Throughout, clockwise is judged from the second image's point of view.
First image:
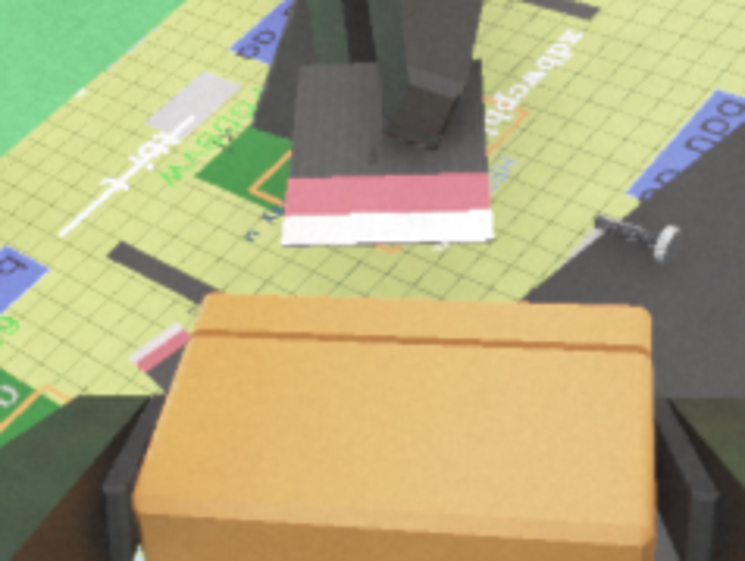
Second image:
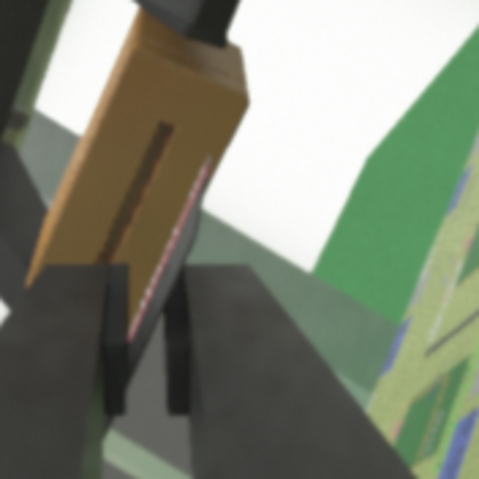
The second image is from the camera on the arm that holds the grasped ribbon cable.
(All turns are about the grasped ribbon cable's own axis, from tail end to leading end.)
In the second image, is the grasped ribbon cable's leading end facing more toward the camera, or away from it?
away
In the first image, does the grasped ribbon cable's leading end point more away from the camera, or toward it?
toward
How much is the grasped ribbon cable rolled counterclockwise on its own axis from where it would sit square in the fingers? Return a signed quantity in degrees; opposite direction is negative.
-23
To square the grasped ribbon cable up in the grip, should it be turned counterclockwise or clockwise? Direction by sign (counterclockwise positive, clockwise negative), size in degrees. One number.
23
